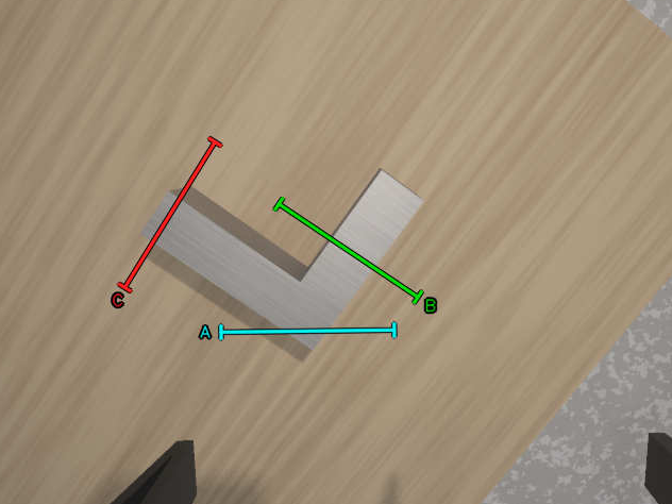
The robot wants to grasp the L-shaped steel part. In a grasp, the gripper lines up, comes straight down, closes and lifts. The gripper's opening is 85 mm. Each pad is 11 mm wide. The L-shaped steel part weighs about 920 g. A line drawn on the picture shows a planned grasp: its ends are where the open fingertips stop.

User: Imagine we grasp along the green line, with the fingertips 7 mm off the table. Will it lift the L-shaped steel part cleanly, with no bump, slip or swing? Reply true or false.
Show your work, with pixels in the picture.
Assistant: Open fingertips: (278, 204) and (417, 297)
Way in: clear.
The fingers overlap it by 24 mm from their tips.
Width at the pads: 23 mm
Once gripped, the pads press on it head-on.
Weight: about 920 g
Center of mass: (294, 253), 27 mm horizontally from the middle of where it's gripped
The pads can hold that.
Answer: true
